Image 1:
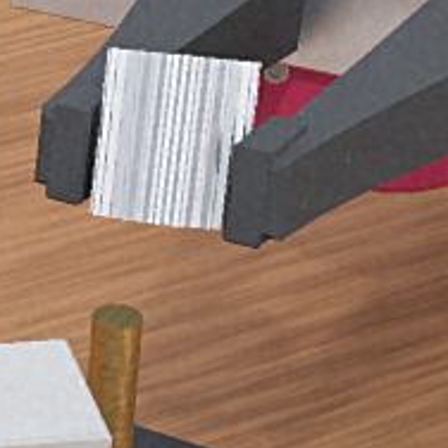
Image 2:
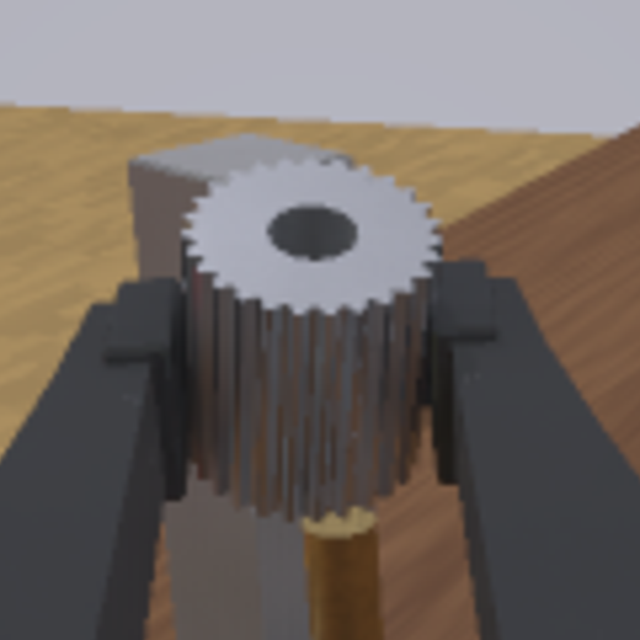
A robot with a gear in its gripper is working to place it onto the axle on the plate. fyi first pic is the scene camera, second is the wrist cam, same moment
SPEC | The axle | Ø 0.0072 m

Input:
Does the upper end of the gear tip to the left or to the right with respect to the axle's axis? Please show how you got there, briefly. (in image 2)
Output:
Leading end at (302, 438)
20 mm back along its center line: (311, 261)
If it were straight, that would be at (286, 221)
The difference has a component of 22.3 px to the right
At about 11.88 px/mm, that's 22.3 / 11.88 = 1.9 mm
Its upper end leans asin(1.9 / 20) = 5° that way, so its leading end points to the left
Answer: Right

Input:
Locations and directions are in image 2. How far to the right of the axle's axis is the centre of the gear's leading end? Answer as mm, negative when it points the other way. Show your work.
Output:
Leading end at (302, 438), axle at (339, 520)
Gap along the axis ≈ 12.0 mm
Pushed straight on, it lands at (311, 561)
Its miss has a component of 30.1 px to the left
Scale that way ≈ 10.65 px/mm
Offset = 30.1 / 10.65 = 2.8 mm
Answer: -2.8

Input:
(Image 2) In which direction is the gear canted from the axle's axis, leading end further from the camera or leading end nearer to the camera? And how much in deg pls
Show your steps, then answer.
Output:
If it were straight, the gear would be seen about 69° from end-on
It's seen about 47° from end-on
Its upper end leans 69 - 47 = 22° nearer to the camera, so its leading end points further from the camera
Answer: Further, 22°

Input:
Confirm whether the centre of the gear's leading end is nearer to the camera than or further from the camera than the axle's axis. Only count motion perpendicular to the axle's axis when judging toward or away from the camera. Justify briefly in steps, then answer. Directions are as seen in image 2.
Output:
Image 2: leading end at (302, 438), axle at (339, 520)
Image 1: leading end at (164, 219), axle at (117, 316)
Let g be the gap along the axis, d the offset away from image 2's camera, and s the offset to the right in image 2
s ≈ -2.8 mm
In image 2 it looks 7.6 mm out along the axis: 0.92 g + 0.4 d = 7.6
In image 1 it looks 14.1 mm out along the axis: 0.87 g - 0.46 d + 0.16 s = 14.1
Solving: g = 12.1 mm, d = -8.8 mm
Answer: Nearer
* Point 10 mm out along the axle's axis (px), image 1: (122, 253)
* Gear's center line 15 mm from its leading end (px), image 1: (177, 113)
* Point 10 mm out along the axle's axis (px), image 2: (332, 423)
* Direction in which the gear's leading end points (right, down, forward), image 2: [-0.04, 0.75, 0.66]
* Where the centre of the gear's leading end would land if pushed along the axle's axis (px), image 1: (158, 294)

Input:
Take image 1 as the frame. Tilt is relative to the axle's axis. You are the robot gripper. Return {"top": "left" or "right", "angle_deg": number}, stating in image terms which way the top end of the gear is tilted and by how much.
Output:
{"top": "right", "angle_deg": 2}

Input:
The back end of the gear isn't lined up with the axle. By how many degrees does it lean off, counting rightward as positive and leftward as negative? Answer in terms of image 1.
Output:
+2°
